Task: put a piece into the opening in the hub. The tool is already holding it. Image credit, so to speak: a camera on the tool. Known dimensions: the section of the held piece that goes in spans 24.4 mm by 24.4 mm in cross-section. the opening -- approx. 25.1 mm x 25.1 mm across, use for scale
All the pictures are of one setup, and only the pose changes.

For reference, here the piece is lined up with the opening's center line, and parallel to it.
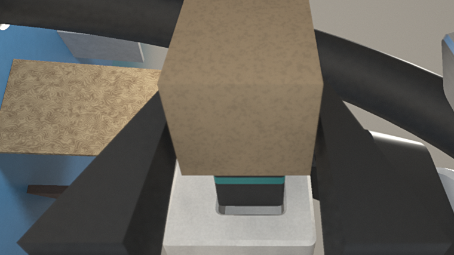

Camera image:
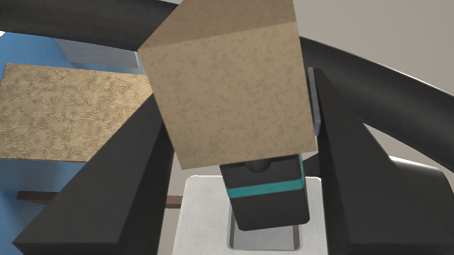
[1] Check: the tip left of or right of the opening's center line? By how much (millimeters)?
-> Right, 3 mm
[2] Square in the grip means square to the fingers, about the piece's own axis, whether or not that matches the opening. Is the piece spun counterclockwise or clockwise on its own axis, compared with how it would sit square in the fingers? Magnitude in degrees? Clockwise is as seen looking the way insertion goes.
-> Clockwise, 1.3 deg
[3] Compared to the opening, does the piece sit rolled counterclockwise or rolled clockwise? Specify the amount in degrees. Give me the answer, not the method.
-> 0.0 deg
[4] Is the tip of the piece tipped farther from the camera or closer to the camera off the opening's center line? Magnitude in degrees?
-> Closer, 14.3 deg
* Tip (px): [274, 202]
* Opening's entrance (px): [264, 214]
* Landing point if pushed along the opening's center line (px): [273, 214]

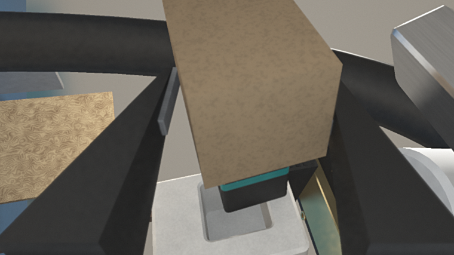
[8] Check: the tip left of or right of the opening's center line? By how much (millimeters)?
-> Right, 6 mm
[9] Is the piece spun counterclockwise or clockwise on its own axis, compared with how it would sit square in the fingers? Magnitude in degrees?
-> Counterclockwise, 18.3 deg
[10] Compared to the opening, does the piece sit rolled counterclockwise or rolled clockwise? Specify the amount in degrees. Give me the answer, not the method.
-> Counterclockwise, 4.3 deg
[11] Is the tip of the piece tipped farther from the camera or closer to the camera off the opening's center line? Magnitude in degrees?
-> 0.0 deg
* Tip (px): [248, 179]
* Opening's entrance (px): [234, 203]
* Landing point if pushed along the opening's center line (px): [248, 189]

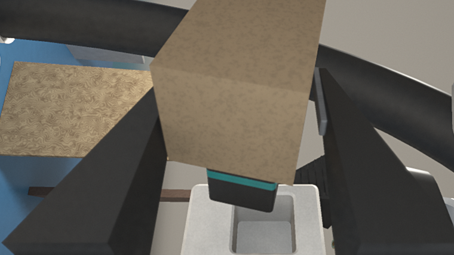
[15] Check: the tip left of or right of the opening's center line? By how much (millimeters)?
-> Left, 6 mm
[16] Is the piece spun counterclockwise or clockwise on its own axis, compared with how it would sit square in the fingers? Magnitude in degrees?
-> Clockwise, 11.9 deg
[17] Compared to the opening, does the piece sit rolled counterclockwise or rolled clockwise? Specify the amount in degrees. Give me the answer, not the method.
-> Clockwise, 12.0 deg
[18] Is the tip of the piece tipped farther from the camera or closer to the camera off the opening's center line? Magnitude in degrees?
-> Closer, 0.8 deg
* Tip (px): [247, 180]
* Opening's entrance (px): [264, 221]
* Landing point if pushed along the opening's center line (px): [249, 203]
